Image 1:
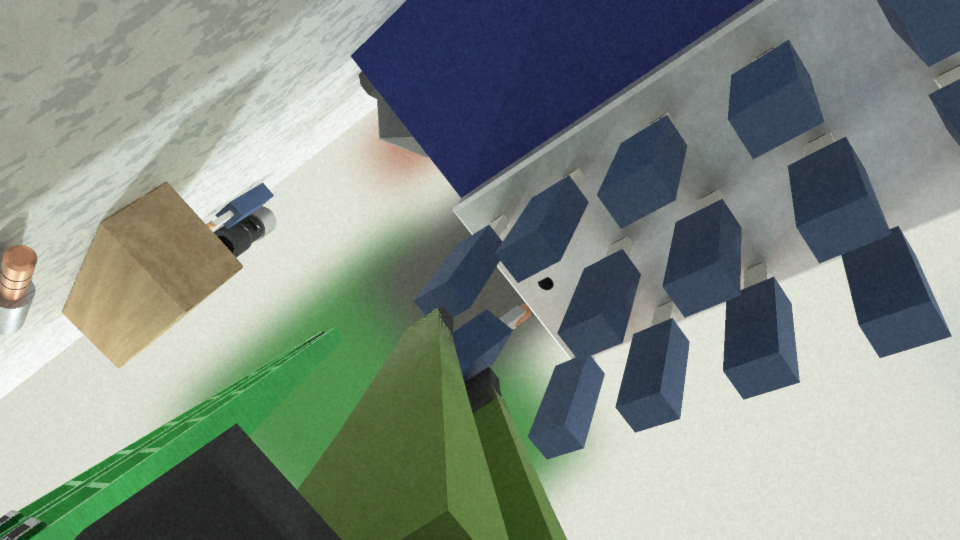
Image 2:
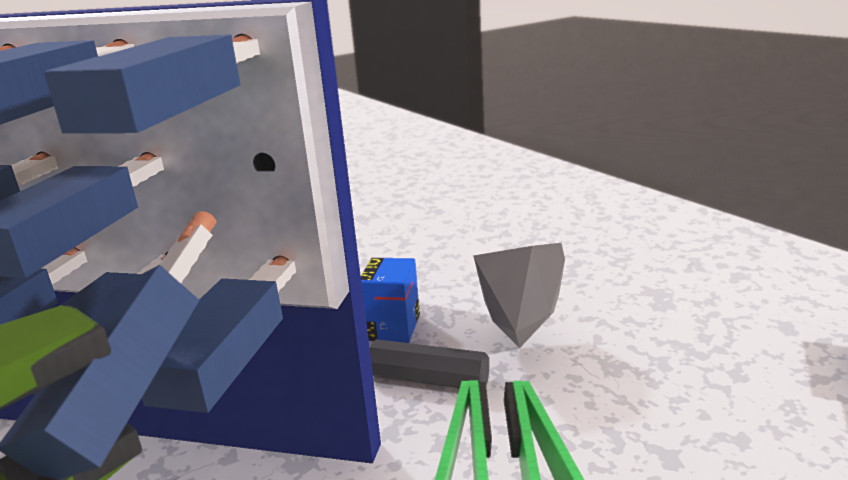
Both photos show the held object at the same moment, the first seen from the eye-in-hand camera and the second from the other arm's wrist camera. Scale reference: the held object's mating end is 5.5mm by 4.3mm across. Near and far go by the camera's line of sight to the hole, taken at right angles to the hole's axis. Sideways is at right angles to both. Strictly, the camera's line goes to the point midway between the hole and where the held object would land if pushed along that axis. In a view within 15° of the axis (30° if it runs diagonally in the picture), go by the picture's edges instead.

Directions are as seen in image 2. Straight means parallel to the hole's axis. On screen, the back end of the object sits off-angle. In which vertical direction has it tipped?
Down
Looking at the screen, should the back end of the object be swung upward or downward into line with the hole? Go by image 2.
upward
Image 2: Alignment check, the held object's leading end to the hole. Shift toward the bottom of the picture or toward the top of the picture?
up
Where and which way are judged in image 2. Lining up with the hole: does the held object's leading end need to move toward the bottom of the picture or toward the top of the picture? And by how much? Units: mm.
up, 2 mm
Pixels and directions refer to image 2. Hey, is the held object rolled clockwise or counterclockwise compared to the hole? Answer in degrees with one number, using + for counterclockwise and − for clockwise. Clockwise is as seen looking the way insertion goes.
28
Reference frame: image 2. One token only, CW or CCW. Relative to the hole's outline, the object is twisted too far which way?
CCW
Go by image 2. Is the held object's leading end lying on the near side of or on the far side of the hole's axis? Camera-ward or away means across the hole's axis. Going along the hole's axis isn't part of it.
far side
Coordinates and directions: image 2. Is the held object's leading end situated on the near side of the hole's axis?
no
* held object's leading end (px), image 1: (524, 310)
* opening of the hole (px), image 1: (545, 283)
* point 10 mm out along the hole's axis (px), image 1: (538, 297)
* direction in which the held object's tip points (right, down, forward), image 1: [0.51, -0.29, 0.81]
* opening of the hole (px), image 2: (264, 164)
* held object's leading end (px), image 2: (205, 220)
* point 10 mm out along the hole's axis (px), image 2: (246, 177)
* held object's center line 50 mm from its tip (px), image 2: (88, 396)
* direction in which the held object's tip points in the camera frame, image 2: [0.18, -0.65, 0.74]
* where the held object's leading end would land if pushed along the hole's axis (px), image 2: (258, 180)
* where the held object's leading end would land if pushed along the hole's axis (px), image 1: (544, 271)
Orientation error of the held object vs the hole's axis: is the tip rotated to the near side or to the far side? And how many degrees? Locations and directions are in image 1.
far side, 7 degrees
